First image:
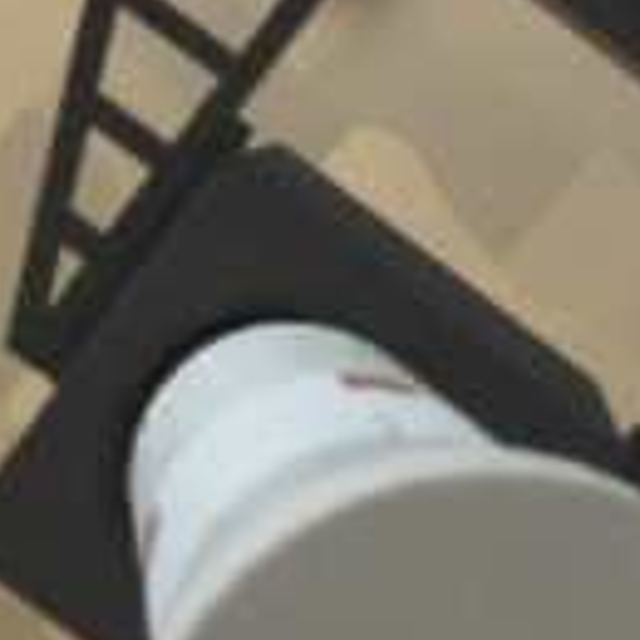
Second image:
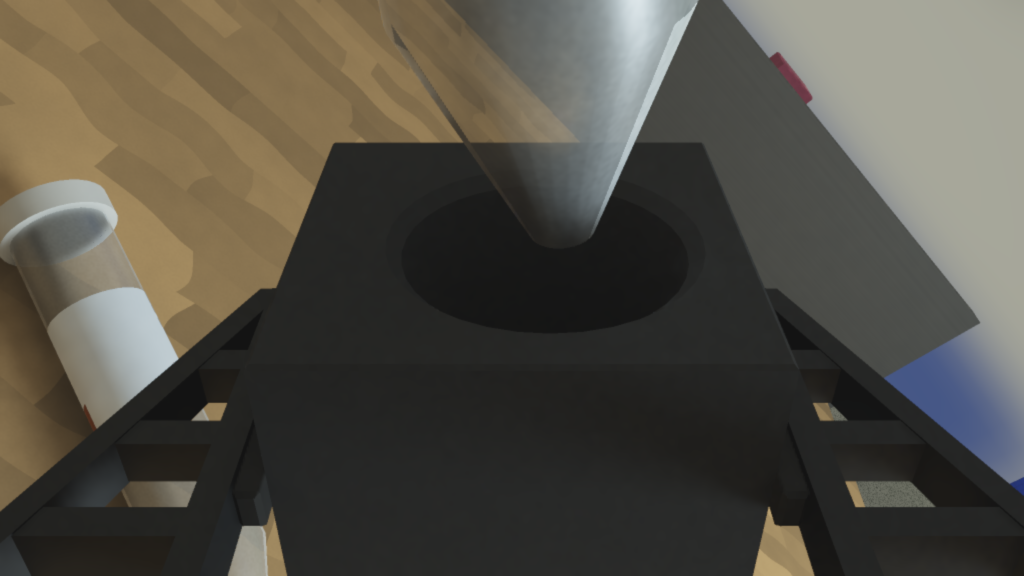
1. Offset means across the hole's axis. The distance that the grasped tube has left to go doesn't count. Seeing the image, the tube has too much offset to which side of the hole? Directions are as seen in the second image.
The right

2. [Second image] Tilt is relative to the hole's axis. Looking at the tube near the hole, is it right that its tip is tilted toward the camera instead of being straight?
No

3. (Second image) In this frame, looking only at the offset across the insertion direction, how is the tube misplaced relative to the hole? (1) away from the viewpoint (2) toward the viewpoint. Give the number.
2

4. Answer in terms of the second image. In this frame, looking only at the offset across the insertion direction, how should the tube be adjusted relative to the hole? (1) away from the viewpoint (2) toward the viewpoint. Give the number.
1

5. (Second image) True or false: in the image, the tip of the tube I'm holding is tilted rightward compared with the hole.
True

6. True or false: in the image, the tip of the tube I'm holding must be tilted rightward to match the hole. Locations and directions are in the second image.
False
